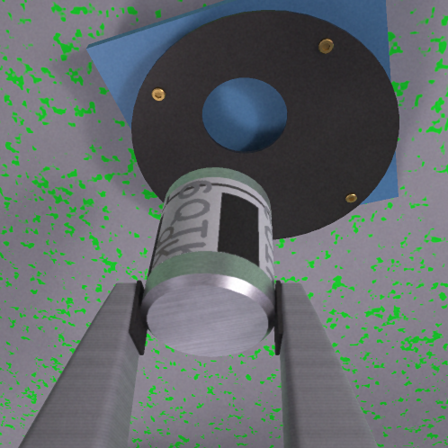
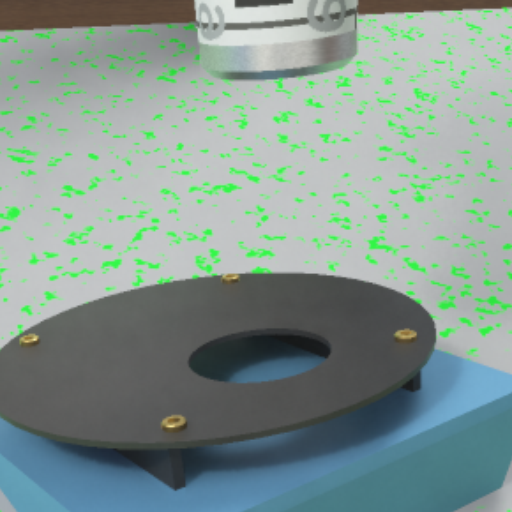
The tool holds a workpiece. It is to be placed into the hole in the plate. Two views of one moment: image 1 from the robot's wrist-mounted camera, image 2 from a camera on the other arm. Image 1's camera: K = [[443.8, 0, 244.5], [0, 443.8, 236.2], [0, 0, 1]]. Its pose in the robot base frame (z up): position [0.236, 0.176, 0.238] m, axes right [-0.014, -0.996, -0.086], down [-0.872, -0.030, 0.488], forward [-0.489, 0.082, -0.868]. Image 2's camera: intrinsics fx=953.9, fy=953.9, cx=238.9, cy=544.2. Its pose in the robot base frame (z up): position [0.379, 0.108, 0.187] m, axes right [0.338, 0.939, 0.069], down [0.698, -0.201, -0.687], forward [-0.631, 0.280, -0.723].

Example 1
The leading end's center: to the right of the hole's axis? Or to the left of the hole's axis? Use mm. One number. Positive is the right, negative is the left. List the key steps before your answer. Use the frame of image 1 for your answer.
Leading end at (217, 207), hole at (244, 118)
Gap along the axis ≈ 68.3 mm
Pushed straight in, it lands at (224, 102)
Its miss has a component of 20.7 px to the left
Scale that way ≈ 2.26 px/mm
Offset = 20.7 / 2.26 = 9.2 mm
Answer: -9.2
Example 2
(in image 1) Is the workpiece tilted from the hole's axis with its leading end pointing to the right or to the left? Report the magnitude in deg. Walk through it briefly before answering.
Leading end at (217, 207)
30 mm back along its center line: (212, 276)
If it were straight, that would be at (213, 278)
The difference has a component of 1.4 px to the left
At about 3.54 px/mm, that's 1.4 / 3.54 = 0.4 mm
Its back end leans asin(0.4 / 30) = 1° that way, so its leading end points to the right
Answer: Right, 1 degree
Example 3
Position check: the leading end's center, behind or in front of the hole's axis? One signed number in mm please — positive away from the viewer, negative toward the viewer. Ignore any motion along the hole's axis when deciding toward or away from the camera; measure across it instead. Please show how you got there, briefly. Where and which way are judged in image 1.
Image 1: leading end at (217, 207), hole at (244, 118)
Image 2: leading end at (279, 68), hole at (259, 353)
Let g be the gap along the axis, d the offset away from image 1's camera, and s the offset to the right in image 1
s ≈ -9.2 mm
In image 1 it looks 28.5 mm out along the axis: 0.52 g + 0.86 d + 0.04 s = 28.5
In image 2 it looks 62.0 mm out along the axis: 0.93 g + 0.35 d - 0.09 s = 62.0
Solving: g = 68.8 mm, d = -8.0 mm
Answer: -8.0
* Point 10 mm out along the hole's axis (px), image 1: (244, 130)
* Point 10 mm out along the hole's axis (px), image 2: (255, 317)
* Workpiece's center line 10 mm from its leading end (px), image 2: (276, 17)
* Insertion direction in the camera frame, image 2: [0.10, 0.84, 0.53]
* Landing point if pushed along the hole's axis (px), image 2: (301, 356)
